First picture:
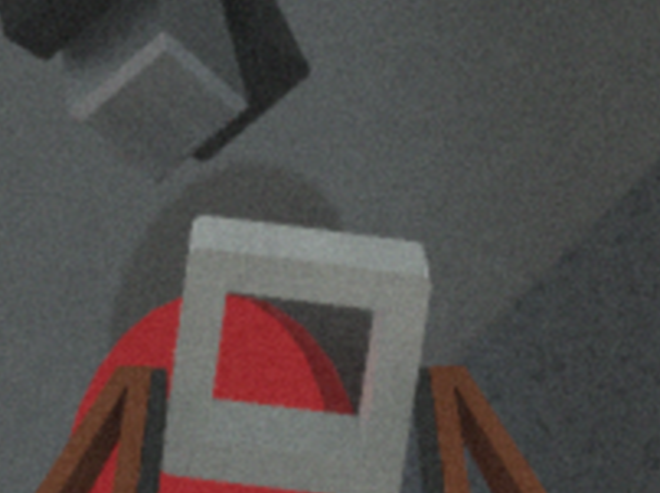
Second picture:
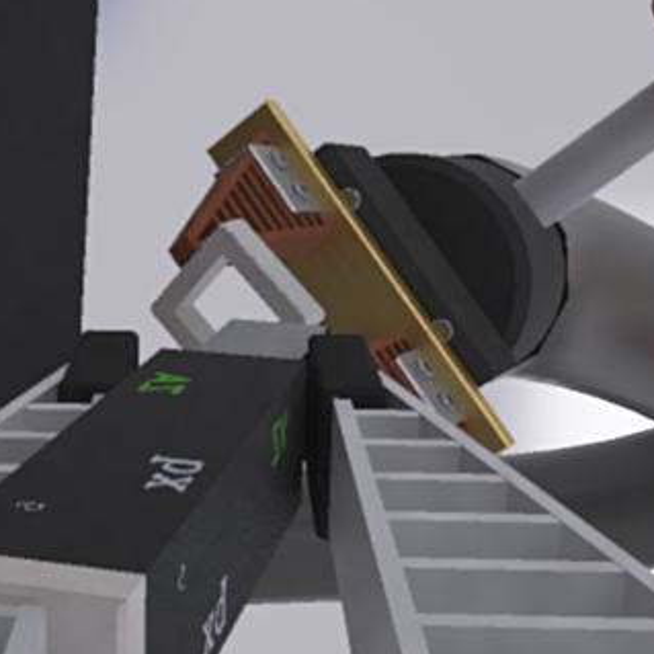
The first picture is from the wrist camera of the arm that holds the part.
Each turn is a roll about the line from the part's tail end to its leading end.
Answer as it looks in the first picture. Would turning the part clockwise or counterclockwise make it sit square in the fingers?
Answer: counterclockwise
